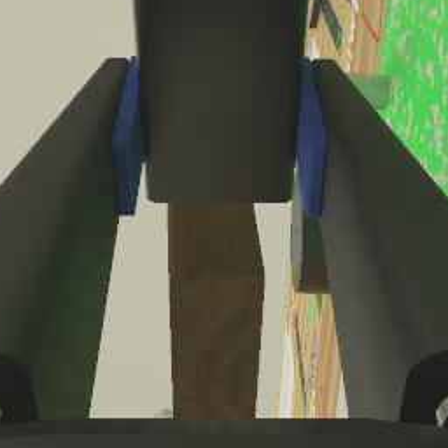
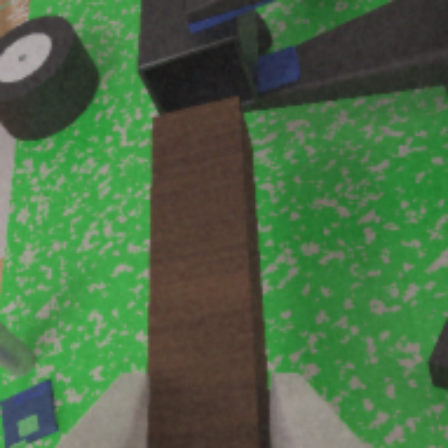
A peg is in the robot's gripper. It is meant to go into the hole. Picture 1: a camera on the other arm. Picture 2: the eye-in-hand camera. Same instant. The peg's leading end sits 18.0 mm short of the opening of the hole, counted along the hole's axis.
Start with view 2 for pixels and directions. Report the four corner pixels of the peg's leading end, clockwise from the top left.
[156, 116], [235, 97], [248, 140], [174, 157]
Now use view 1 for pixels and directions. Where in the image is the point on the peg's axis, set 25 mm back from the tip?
[211, 318]
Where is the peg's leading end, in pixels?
[212, 227]
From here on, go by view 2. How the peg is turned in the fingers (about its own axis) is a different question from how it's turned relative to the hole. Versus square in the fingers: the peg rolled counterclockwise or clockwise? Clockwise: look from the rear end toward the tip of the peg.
Counterclockwise
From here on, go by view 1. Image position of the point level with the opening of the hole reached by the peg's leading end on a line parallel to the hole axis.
[212, 150]
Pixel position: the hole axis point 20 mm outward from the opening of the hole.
[219, 229]
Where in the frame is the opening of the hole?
[219, 145]
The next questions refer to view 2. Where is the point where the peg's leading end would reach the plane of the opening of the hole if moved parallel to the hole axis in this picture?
[203, 81]
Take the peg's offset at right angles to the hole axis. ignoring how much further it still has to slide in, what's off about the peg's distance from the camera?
it's too close
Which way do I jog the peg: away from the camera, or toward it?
away
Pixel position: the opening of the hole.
[199, 86]
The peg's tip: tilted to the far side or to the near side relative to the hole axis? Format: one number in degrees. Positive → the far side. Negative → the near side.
1
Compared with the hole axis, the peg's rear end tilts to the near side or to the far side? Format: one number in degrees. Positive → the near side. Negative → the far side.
1
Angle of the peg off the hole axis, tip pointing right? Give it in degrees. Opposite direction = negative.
-1
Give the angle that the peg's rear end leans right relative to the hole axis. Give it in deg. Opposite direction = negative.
1
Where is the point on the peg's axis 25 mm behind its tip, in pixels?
[205, 199]
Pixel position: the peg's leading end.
[203, 128]
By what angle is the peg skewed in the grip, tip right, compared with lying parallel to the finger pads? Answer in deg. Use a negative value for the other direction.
-1
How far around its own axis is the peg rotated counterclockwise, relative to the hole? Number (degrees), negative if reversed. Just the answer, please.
-4
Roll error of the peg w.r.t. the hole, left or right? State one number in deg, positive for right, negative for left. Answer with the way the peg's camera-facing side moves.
4
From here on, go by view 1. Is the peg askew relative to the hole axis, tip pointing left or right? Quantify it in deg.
Right, 1°
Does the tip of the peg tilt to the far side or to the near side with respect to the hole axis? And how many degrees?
Far side, 1°
